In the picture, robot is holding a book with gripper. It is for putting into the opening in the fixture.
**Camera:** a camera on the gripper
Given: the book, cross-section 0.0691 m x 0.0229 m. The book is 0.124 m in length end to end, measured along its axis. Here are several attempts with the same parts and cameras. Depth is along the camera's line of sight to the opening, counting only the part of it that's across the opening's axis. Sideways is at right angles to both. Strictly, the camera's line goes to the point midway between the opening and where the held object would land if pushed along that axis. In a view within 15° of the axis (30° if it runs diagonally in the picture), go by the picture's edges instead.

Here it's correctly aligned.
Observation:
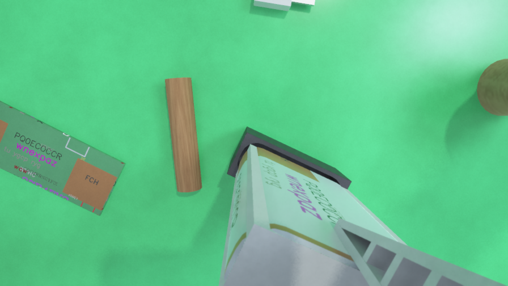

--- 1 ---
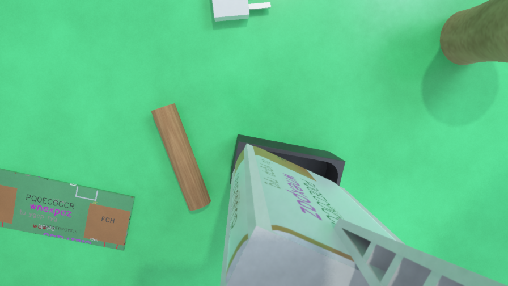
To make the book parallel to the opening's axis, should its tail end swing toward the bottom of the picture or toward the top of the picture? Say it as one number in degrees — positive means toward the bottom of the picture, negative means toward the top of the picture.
0
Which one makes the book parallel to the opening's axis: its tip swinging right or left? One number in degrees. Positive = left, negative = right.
1
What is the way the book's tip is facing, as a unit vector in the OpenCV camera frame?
[-0.04, -0.15, 0.99]

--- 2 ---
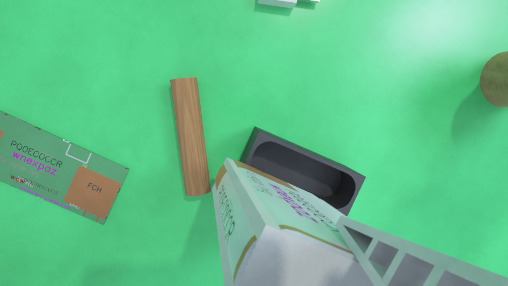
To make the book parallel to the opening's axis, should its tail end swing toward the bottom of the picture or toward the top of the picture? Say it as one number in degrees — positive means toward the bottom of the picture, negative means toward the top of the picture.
2
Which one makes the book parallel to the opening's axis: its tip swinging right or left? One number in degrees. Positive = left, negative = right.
-5
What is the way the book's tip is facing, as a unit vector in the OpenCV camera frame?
[-0.16, -0.08, 0.98]

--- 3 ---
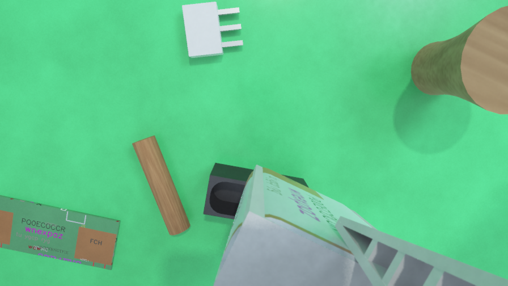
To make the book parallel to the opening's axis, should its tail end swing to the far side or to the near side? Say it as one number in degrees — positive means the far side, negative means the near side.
9
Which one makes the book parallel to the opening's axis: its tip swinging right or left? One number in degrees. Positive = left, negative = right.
0
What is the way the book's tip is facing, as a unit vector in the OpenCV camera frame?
[0.02, -0.02, 1.00]

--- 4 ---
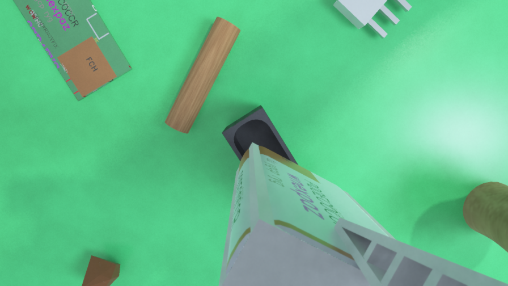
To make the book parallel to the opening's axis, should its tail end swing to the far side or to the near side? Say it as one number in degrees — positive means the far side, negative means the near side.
0
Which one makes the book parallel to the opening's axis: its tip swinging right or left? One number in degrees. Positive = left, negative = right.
-1
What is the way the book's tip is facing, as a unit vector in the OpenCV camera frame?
[-0.02, -0.14, 0.99]

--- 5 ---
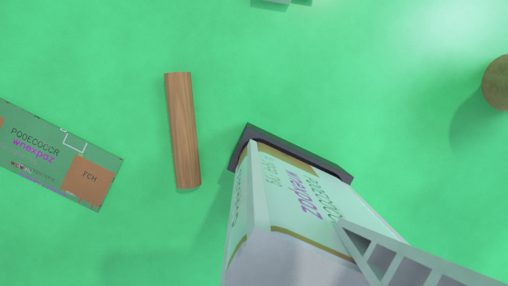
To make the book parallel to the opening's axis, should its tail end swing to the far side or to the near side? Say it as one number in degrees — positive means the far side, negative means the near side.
-2
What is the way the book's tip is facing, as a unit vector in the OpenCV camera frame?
[-0.02, -0.17, 0.98]

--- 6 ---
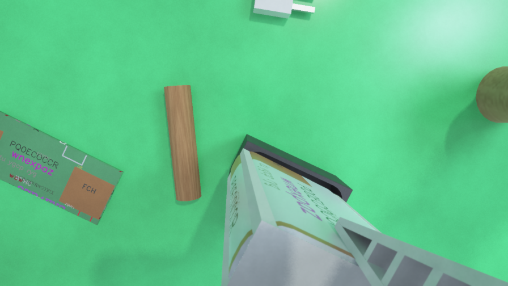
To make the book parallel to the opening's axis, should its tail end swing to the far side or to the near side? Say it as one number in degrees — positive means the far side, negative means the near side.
0
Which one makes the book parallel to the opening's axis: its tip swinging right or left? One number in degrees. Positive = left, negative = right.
-2
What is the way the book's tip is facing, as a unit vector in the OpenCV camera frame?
[-0.07, -0.12, 0.99]

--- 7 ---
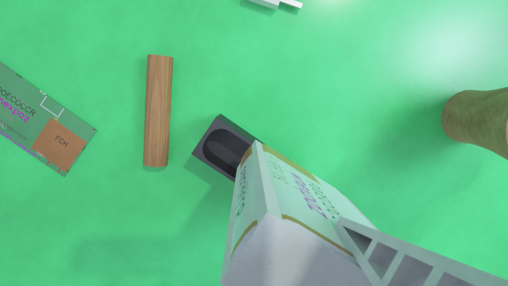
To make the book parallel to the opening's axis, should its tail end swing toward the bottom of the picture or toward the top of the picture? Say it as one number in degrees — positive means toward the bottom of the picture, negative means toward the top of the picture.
0
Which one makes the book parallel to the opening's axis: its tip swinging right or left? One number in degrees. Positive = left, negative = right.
0
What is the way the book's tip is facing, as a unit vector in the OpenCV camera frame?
[-0.02, -0.14, 0.99]
